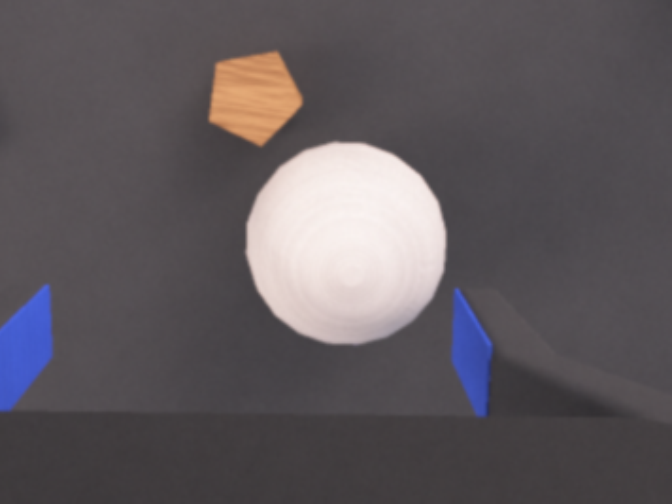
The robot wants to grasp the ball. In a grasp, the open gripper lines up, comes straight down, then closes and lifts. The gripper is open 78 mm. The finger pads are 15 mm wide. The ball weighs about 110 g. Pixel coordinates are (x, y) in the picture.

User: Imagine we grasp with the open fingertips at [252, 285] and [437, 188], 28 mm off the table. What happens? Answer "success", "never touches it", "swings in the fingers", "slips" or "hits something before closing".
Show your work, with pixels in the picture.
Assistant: Way in: clear.
The fingers overlap it by 43 mm from their tips.
Width at the pads: 71 mm
Once gripped, the pads press on it head-on.
Weight: about 110 g
Center of mass: [345, 241], 1 mm horizontally from the middle of where it's gripped
The pads can hold that.
Answer: success
